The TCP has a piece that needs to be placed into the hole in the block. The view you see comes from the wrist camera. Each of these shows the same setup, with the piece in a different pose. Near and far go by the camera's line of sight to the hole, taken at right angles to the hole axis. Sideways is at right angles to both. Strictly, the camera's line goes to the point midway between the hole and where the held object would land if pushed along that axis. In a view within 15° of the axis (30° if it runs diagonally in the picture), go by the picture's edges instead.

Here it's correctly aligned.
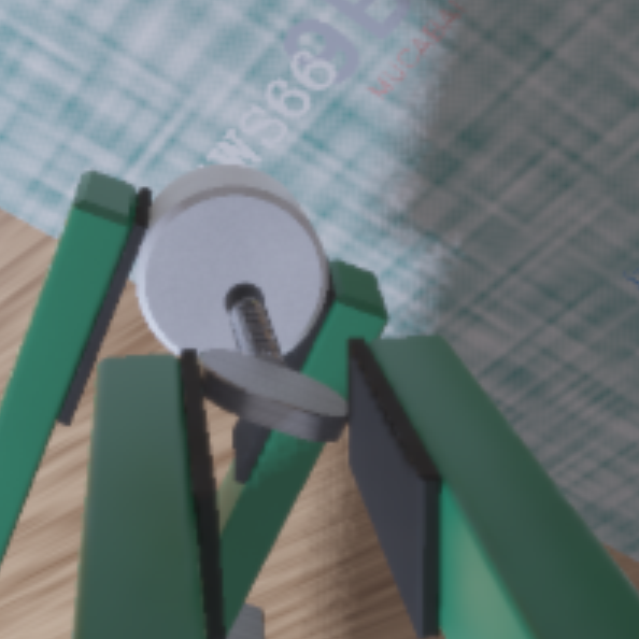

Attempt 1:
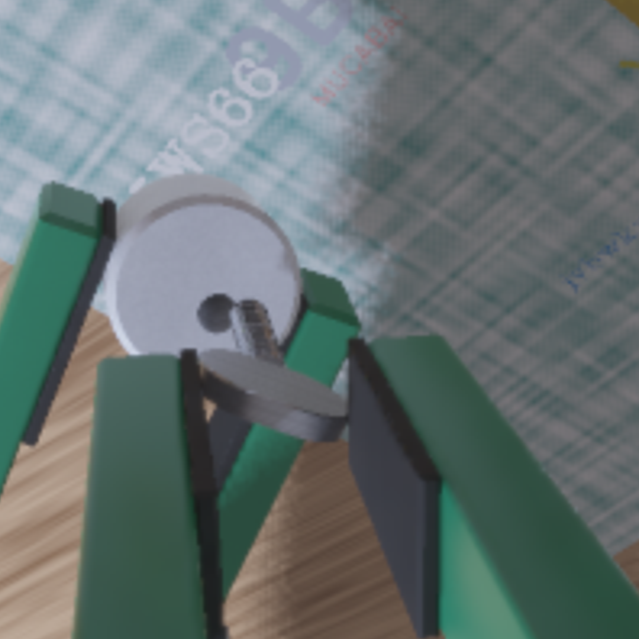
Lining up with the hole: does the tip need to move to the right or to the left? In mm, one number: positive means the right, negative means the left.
-4
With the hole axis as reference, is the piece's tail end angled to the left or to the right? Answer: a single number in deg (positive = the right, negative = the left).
-5
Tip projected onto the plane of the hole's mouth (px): (245, 310)
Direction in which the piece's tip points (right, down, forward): [-0.05, -0.31, 0.95]

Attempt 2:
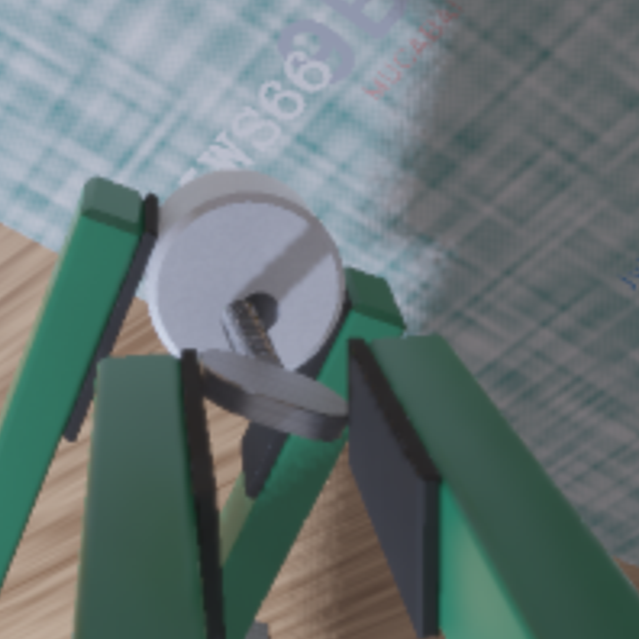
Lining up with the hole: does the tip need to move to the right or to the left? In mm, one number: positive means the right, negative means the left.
3
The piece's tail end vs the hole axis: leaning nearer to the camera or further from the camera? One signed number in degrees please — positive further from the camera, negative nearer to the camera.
0
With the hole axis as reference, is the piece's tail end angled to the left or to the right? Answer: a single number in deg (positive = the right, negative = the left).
1
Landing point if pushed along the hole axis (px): (238, 316)
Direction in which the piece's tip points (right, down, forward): [-0.10, -0.30, 0.95]

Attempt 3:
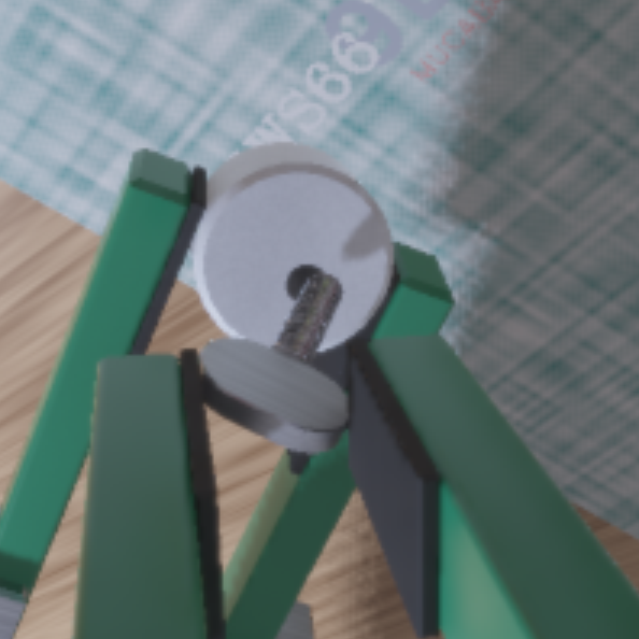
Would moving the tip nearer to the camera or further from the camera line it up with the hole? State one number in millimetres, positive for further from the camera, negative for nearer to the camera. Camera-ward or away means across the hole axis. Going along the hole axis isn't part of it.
-1
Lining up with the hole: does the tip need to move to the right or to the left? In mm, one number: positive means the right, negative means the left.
-2
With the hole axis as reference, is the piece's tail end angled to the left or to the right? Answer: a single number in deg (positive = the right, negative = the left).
-22
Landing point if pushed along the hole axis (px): (321, 284)
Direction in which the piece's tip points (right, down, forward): [0.29, -0.43, 0.86]

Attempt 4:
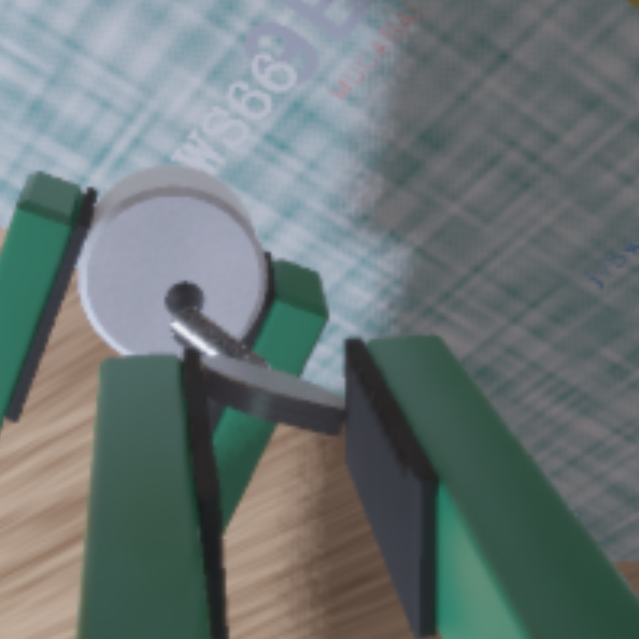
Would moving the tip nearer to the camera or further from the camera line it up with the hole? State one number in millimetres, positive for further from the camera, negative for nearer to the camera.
0
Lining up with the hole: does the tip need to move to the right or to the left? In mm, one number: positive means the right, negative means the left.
0
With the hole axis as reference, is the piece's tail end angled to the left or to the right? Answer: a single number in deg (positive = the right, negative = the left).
17
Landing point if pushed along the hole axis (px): (184, 301)
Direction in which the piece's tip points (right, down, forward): [-0.35, -0.26, 0.90]

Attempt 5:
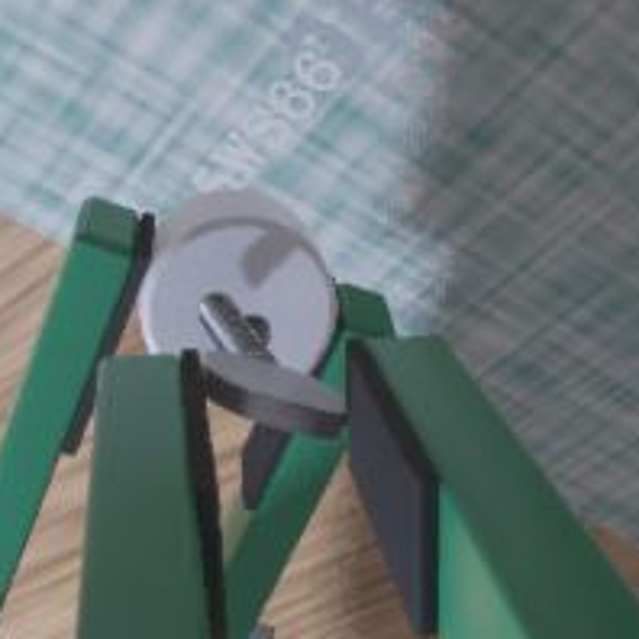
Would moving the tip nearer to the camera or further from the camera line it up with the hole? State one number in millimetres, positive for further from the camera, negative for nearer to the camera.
6
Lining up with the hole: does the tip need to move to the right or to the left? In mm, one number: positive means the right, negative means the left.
5
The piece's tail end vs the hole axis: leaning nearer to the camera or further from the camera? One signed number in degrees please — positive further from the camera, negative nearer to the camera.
3
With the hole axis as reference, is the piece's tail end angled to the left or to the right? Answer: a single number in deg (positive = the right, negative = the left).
9
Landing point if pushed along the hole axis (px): (214, 305)
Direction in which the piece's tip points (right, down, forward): [-0.22, -0.34, 0.92]

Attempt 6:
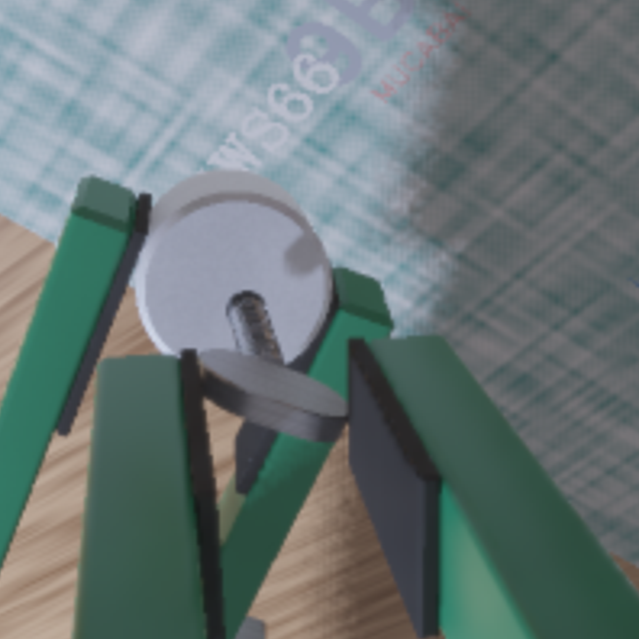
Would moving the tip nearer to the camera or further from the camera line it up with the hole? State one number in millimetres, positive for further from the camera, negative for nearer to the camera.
0
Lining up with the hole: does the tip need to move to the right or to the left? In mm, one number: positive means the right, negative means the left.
0
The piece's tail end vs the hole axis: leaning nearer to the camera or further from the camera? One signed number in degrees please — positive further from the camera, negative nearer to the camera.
0
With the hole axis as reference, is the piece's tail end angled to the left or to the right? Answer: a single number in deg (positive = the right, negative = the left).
0
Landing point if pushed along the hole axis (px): (247, 310)
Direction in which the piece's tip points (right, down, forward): [-0.05, -0.31, 0.95]

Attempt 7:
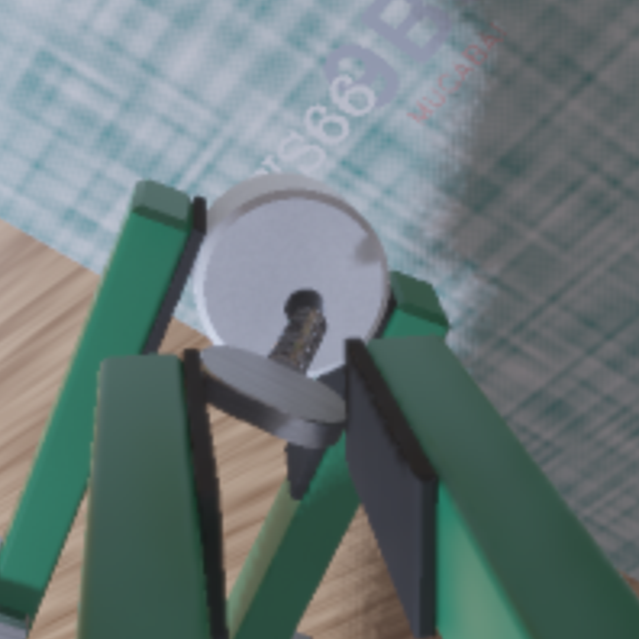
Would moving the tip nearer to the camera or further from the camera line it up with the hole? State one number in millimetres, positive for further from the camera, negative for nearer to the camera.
-1
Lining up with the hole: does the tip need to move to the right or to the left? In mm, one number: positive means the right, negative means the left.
1
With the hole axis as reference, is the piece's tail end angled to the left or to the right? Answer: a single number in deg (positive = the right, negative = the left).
-15
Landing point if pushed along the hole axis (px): (304, 317)
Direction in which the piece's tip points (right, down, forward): [0.23, -0.27, 0.93]
